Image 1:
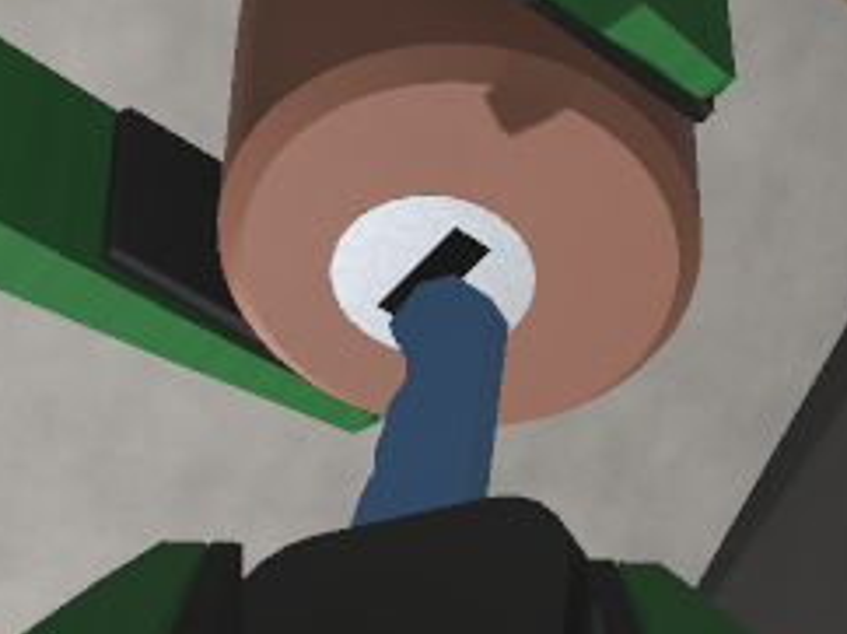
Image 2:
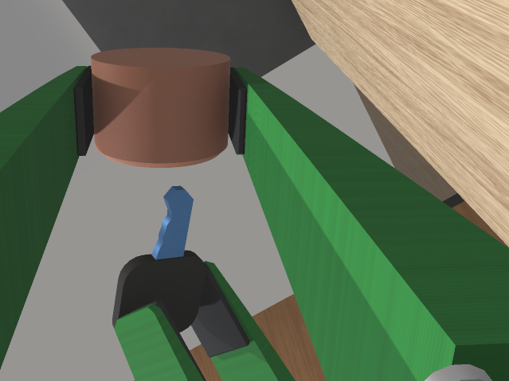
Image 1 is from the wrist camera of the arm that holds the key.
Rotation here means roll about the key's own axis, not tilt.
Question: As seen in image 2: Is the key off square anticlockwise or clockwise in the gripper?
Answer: clockwise
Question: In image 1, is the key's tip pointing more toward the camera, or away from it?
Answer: away
